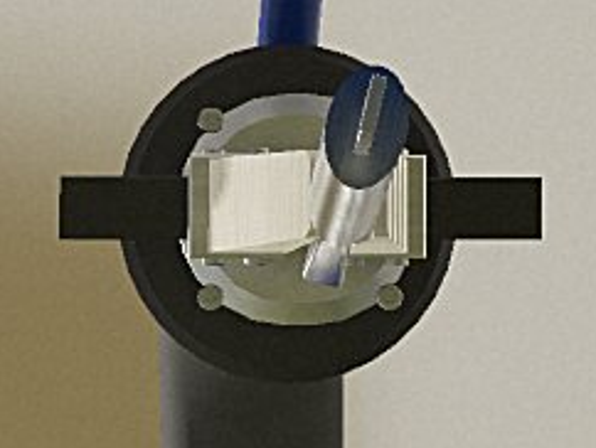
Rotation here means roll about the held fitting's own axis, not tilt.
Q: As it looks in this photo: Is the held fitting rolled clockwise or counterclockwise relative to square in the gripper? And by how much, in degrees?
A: Clockwise, 14°
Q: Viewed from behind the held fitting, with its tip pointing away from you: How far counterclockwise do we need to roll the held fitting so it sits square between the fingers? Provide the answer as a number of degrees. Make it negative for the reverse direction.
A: -14
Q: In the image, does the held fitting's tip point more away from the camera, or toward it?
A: Toward
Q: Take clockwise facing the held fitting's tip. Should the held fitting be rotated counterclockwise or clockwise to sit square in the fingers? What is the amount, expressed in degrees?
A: Counterclockwise, 14°
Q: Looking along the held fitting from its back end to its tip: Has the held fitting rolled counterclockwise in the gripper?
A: Yes
